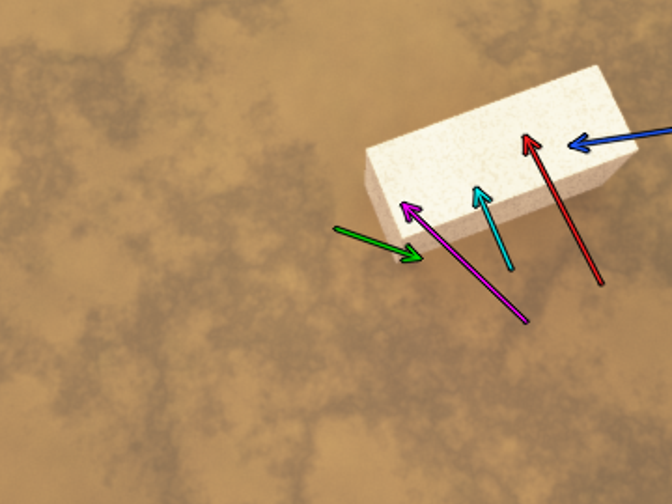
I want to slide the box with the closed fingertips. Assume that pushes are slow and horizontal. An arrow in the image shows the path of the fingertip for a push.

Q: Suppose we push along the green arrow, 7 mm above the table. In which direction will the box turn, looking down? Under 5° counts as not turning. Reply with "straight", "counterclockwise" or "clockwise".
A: counterclockwise
